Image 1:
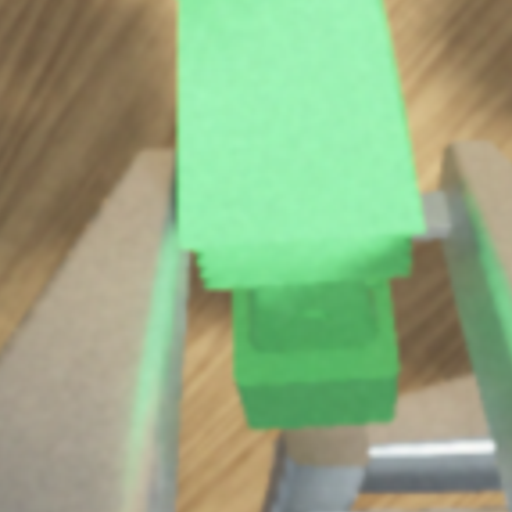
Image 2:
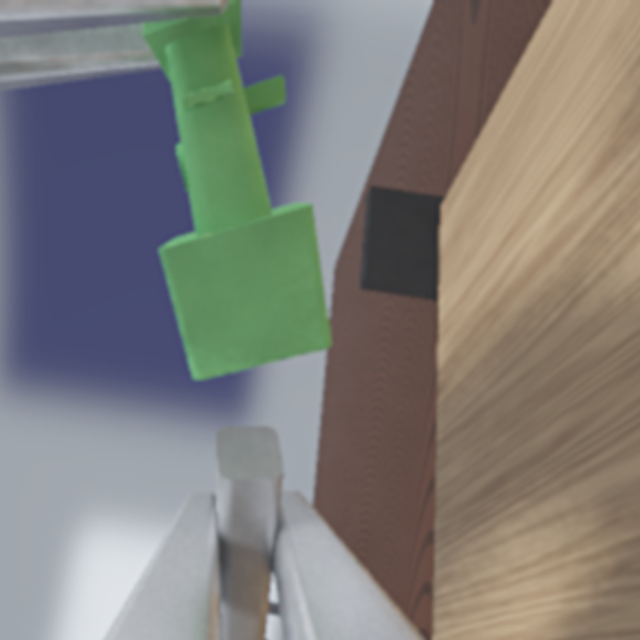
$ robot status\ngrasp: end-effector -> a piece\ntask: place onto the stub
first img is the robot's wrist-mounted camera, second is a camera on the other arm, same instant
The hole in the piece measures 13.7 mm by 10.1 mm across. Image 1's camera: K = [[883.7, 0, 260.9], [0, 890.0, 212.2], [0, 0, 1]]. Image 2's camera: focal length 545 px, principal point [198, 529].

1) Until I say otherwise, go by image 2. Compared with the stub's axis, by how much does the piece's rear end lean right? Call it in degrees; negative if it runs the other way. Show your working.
Leading end at [259, 346]
30 mm back along its center line: [205, 76]
If it were straight, that would be at [274, 60]
The difference has a component of 71.6 px left
At about 9.53 px/mm, that's 71.6 / 9.53 = 7.5 mm
Its rear end leans asin(7.5 / 30) = 14° that way, so its leading end points right
So: -14
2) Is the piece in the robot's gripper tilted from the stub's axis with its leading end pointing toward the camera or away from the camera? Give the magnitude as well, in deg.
Toward, 13°
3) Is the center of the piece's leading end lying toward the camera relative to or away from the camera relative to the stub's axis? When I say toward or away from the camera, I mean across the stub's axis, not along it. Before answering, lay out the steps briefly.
Image 2: leading end at [259, 346], stub at [248, 451]
Image 1: leading end at [317, 370], stub at [327, 439]
Let g be the gap along the axis, d the offset away from image 2's camera, and s the offset to the right in image 2
s ≈ 0.8 mm
In image 2 it looks 14.4 mm out along the axis: 0.8 g + 0.6 d = 14.4
In image 1 it looks -4.3 mm across the axis (right is positive): -0.96 d - 0.27 s = -4.3
Solving: g = 14.8 mm, d = 4.3 mm
So: Away
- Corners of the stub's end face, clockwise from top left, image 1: [282, 411], [364, 414], [373, 467], [287, 465]
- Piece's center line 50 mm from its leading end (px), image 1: [294, 150]
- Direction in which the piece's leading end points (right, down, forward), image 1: [0.10, 0.58, 0.81]
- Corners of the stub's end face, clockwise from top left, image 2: [215, 426], [276, 425], [286, 478], [217, 480]
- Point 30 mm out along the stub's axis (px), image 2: [258, 237]
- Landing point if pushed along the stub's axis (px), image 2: [254, 435]
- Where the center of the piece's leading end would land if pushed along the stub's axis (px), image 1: [300, 431]
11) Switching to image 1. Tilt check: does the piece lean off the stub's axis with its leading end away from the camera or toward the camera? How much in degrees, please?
Away, 18°
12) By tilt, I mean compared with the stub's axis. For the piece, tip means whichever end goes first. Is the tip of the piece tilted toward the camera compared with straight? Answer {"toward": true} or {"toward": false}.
{"toward": false}
